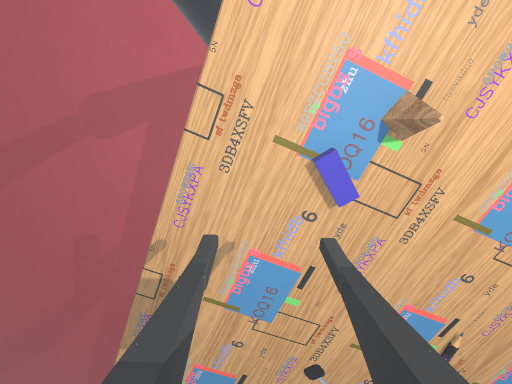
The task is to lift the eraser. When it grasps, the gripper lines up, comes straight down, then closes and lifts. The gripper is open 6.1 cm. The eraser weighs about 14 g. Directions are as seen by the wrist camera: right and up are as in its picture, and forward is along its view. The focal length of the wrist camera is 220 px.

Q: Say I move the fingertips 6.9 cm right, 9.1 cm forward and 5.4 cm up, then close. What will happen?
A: It's held firmly, and lifts cleanly.
